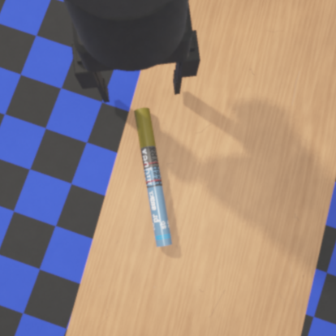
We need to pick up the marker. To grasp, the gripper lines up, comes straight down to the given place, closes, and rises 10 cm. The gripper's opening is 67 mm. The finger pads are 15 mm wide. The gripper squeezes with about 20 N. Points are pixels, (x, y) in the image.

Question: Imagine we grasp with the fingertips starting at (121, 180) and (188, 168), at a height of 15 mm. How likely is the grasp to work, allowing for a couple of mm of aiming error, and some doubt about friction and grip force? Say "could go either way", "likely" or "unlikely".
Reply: unlikely
